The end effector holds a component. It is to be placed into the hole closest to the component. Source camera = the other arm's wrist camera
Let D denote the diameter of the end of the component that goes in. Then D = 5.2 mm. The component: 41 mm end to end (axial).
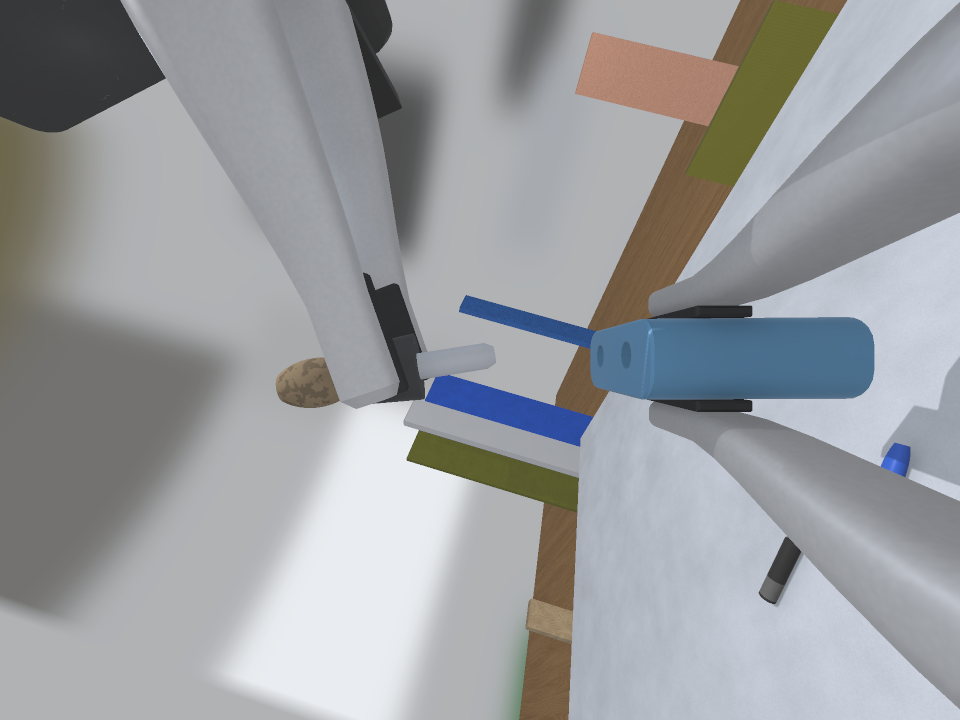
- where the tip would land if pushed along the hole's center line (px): [627, 353]
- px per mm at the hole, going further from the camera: 1.8
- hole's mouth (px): [626, 355]

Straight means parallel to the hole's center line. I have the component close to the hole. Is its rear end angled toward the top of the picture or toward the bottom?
Bottom

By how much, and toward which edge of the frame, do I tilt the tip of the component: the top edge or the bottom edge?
9° toward the bottom edge

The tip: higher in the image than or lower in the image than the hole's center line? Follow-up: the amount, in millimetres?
0 mm

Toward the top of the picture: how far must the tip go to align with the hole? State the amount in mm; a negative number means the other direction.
0
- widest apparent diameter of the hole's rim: 28 px
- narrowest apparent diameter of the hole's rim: 10 px
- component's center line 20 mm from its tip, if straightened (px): [394, 355]
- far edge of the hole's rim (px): [621, 355]

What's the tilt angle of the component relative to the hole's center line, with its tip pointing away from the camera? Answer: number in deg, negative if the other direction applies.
5

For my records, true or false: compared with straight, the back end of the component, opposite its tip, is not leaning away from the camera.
True
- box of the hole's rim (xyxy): [621, 341, 631, 369]
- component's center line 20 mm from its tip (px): [393, 370]
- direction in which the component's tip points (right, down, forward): [0.99, -0.16, 0.06]
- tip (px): [494, 354]
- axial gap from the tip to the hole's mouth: 26 mm
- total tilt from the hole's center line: 10 degrees
